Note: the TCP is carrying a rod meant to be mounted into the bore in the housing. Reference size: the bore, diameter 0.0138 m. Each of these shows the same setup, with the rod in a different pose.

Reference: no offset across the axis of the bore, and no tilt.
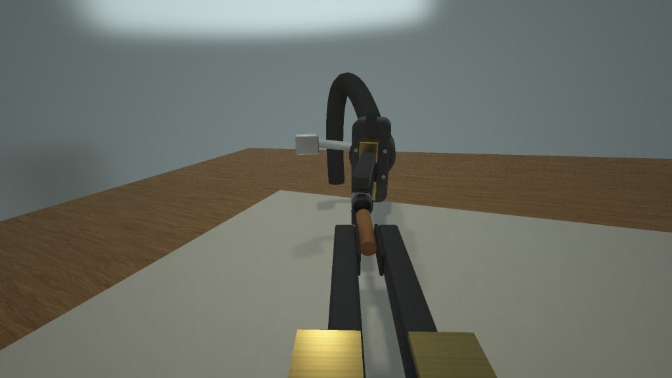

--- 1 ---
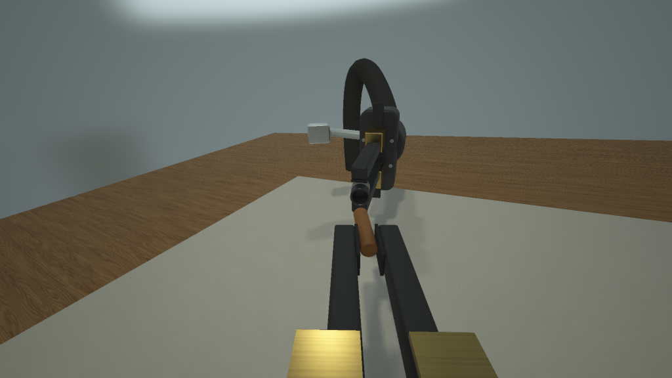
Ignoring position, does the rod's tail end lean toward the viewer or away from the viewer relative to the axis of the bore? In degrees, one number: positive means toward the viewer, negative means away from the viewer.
0
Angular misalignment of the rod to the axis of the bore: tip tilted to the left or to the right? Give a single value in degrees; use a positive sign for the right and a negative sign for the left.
-9
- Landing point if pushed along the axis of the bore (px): x=361, y=196
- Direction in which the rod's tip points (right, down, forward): [-0.04, -0.42, 0.91]

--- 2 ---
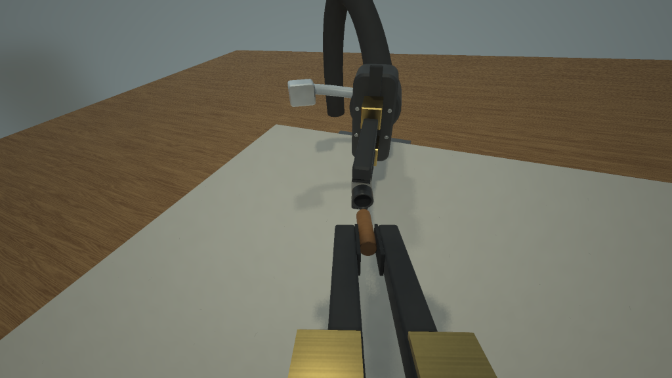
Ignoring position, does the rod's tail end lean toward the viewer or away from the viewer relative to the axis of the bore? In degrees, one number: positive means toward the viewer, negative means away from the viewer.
20
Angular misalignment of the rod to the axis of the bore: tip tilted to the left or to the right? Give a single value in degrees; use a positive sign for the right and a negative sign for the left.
-2
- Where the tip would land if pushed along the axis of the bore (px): x=362, y=204
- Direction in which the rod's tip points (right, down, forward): [0.03, -0.37, 0.93]

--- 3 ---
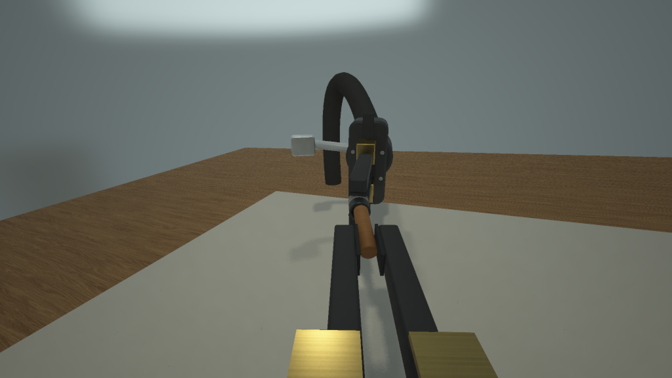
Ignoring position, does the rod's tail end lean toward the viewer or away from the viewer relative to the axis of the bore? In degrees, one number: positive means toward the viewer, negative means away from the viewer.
-9
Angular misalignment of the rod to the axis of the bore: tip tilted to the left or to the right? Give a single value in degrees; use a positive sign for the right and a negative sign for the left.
-1
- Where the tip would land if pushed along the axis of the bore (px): x=360, y=206
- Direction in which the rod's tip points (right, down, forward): [-0.03, -0.51, 0.86]

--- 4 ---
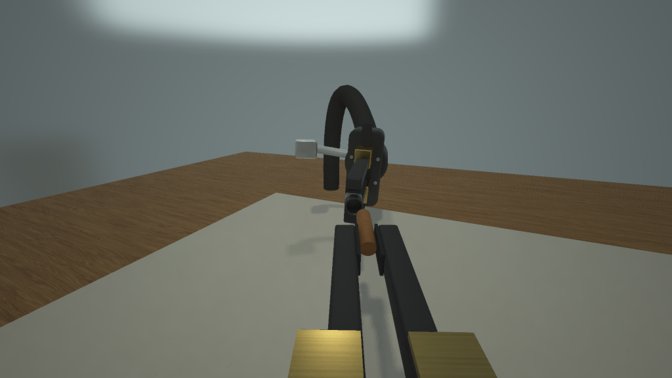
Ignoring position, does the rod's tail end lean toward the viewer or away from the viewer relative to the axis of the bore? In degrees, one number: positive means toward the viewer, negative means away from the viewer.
-2
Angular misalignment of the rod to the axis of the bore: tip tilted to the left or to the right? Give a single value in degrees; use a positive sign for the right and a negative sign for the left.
0
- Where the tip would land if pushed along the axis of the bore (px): x=360, y=198
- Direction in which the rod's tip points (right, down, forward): [0.03, -0.37, 0.93]

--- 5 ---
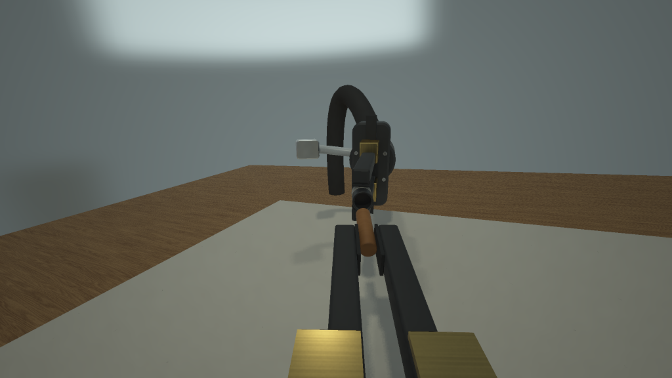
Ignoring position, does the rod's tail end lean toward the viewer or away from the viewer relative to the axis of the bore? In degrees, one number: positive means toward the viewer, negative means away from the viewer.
-6
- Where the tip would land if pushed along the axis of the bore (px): x=361, y=208
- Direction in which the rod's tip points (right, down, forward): [0.02, -0.41, 0.91]
